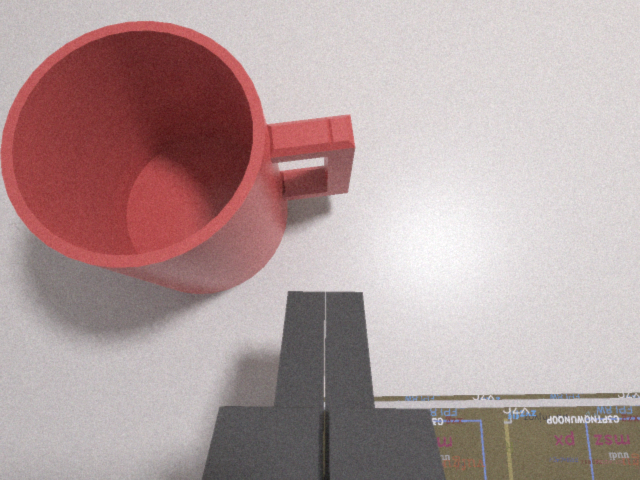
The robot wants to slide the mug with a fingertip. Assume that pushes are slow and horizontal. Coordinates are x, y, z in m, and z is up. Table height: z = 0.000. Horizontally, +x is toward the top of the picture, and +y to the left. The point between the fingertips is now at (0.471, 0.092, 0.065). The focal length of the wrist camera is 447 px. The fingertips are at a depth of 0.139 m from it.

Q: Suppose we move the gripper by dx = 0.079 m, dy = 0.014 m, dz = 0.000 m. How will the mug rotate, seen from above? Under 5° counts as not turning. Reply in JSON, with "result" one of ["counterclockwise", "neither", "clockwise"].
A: {"result": "counterclockwise"}
